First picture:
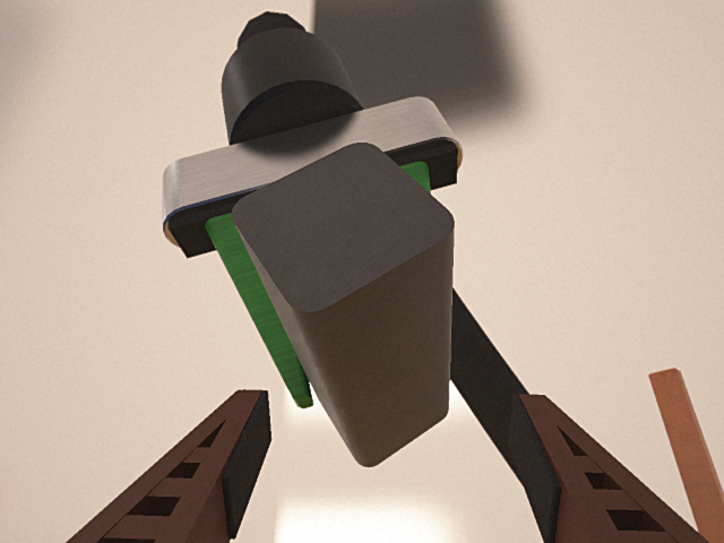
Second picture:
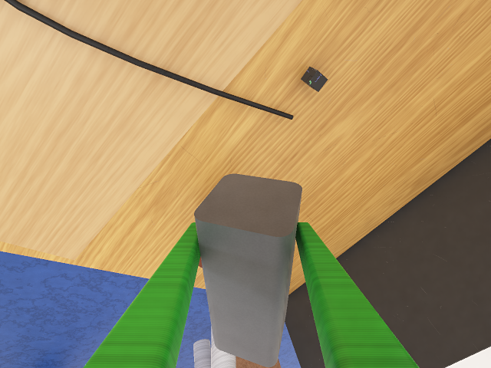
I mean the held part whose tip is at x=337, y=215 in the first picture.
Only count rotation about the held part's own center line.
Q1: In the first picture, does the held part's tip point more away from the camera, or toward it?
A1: toward
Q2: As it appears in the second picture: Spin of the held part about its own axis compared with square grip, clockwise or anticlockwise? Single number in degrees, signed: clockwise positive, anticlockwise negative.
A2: 17
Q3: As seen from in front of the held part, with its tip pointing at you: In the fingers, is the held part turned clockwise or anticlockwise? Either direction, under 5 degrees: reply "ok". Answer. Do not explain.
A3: anticlockwise
